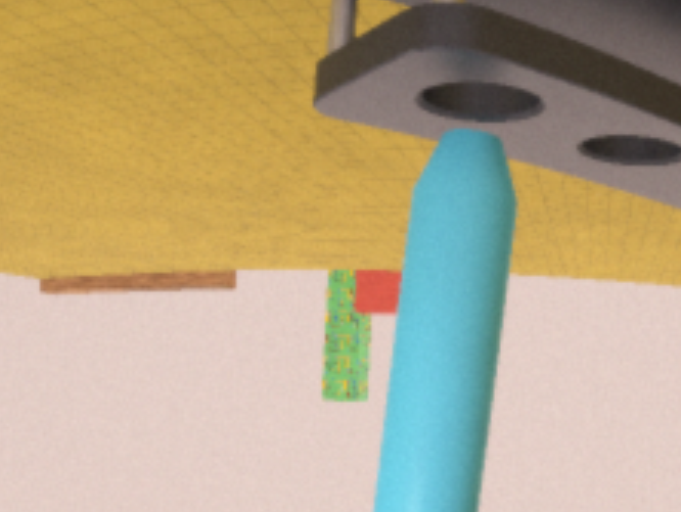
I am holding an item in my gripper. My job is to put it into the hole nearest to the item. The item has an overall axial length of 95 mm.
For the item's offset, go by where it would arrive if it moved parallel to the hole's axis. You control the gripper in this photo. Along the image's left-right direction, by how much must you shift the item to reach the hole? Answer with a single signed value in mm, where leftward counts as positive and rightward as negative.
-1.0 mm
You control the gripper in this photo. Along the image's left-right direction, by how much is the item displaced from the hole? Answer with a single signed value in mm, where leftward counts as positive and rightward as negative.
+1.0 mm
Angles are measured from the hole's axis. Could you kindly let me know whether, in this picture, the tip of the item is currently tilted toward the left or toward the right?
The tip is tilted toward the right.
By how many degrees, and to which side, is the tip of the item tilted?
4° to the right
